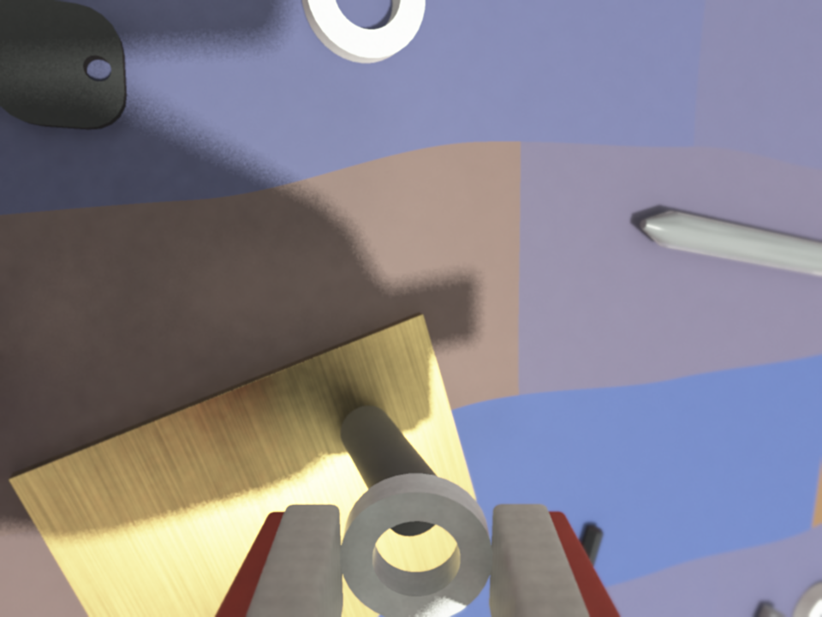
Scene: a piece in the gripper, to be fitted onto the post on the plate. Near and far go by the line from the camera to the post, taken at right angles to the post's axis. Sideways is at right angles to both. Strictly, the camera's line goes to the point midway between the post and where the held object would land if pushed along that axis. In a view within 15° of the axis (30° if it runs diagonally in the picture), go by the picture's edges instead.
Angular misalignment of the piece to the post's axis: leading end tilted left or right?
right
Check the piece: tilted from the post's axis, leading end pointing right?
yes
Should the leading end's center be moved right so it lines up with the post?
yes
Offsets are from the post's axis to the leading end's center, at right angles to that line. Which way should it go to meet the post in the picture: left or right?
Right
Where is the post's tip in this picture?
(416, 505)
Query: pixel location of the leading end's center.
(416, 536)
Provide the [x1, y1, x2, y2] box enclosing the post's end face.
[384, 473, 447, 536]
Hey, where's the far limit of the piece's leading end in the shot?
(447, 590)
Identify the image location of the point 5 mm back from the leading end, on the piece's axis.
(416, 559)
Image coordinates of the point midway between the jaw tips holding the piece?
(416, 556)
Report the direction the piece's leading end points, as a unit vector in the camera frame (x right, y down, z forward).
[0.00, -0.25, 0.97]
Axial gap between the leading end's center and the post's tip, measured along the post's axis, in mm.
5.5 mm
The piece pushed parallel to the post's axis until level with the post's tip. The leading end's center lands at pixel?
(404, 516)
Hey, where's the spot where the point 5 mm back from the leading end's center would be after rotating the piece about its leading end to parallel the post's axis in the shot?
(428, 556)
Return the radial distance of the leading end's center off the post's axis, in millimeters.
2.8
